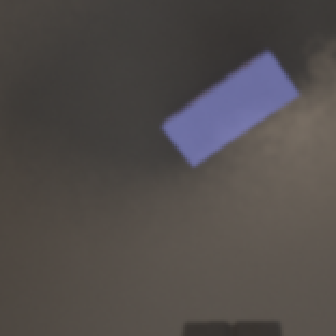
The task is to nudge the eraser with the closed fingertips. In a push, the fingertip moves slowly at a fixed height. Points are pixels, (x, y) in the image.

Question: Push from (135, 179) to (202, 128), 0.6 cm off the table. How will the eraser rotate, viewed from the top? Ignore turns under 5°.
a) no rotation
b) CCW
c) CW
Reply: a
